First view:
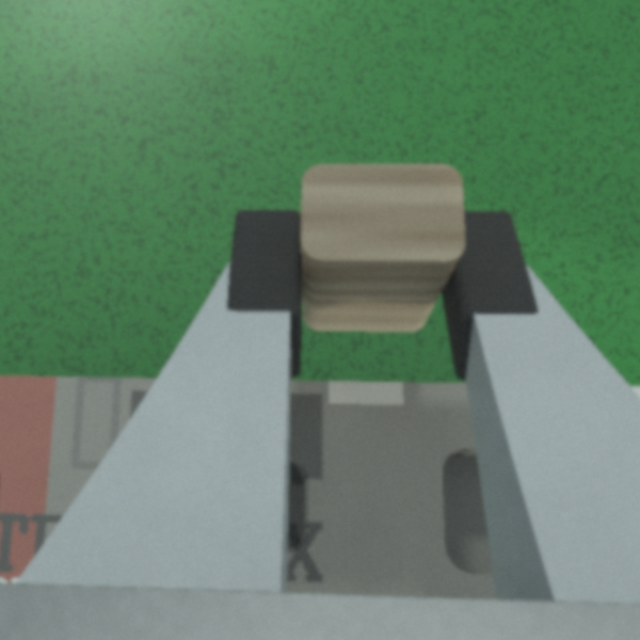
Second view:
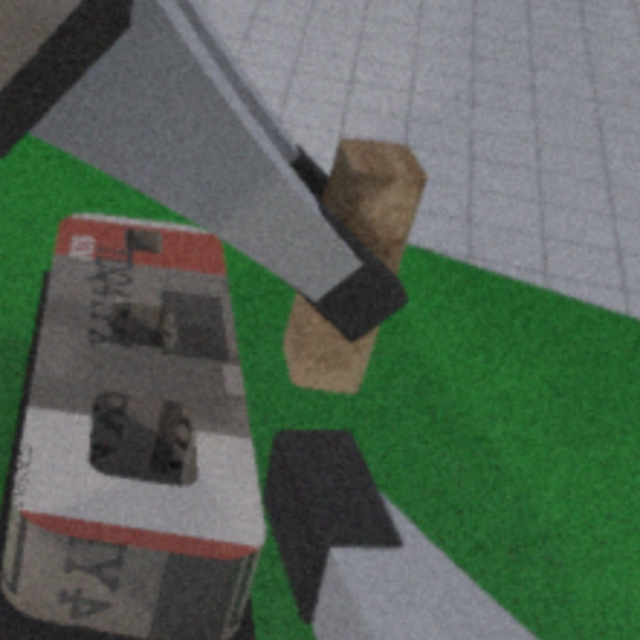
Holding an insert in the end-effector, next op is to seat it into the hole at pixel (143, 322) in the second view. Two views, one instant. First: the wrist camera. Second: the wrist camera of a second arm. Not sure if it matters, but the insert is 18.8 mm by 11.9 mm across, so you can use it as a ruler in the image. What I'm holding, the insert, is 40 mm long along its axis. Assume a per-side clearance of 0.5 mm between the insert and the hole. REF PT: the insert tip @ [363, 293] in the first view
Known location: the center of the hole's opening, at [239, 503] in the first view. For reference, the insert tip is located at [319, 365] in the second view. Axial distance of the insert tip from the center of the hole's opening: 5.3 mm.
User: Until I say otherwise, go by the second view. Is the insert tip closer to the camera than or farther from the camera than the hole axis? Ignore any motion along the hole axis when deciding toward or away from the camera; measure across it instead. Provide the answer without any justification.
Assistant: closer

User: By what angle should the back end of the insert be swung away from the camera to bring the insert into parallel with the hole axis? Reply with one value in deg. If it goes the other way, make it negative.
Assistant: 0
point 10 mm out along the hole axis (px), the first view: [235, 500]
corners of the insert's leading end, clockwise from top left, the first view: [303, 256], [423, 257], [426, 331], [302, 330]
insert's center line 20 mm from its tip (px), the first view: [371, 258]
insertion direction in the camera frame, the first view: [0.07, 0.32, 0.95]
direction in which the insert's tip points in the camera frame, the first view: [0.07, 0.32, 0.95]
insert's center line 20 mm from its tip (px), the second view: [349, 267]
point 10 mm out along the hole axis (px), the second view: [152, 278]
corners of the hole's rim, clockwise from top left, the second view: [112, 298], [173, 306], [176, 349], [110, 340]
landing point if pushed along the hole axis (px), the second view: [312, 389]
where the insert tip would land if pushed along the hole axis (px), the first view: [361, 301]

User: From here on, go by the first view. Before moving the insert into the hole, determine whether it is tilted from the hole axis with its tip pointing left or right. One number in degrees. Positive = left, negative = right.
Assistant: 0
